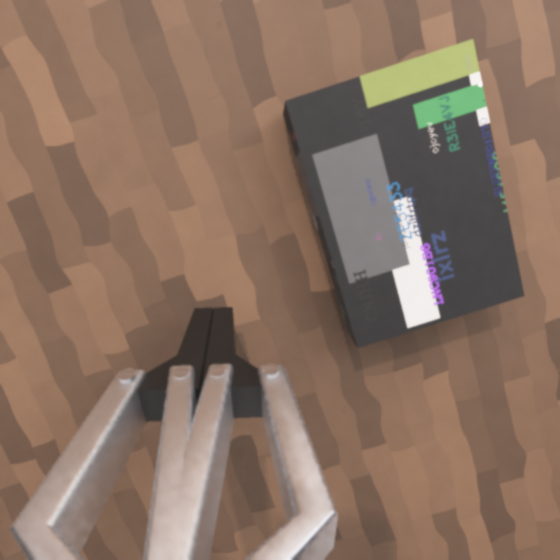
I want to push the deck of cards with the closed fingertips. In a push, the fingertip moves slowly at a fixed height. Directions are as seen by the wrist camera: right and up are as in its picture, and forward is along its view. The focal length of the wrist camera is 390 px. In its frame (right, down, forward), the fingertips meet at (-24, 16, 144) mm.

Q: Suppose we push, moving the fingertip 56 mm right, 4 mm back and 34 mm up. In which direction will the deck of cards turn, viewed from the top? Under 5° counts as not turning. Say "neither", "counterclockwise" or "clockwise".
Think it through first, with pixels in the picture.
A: The push goes from (215, 321) to (368, 229).
In the picture, it goes mostly right.
The center of mass is at (402, 204).
The push's line passes through the center of mass.
Pushing right, through the center of mass, slides it with almost no turn.
Answer: neither

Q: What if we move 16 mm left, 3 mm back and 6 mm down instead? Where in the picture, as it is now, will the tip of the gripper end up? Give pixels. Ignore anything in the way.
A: (168, 339)

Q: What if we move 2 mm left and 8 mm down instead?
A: (209, 344)
